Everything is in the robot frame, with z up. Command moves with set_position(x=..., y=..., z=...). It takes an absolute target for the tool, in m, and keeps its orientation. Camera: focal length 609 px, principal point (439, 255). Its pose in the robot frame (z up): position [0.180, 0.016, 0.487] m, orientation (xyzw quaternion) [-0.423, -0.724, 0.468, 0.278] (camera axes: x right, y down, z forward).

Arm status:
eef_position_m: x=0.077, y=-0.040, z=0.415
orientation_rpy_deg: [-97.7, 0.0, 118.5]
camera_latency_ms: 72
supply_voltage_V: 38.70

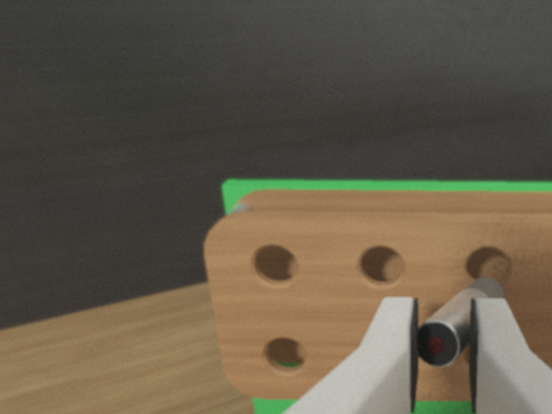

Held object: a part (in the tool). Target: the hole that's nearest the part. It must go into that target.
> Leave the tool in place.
set_position(x=0.077, y=-0.040, z=0.415)
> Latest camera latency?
72 ms
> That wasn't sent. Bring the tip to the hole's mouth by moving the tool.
set_position(x=0.075, y=-0.041, z=0.422)
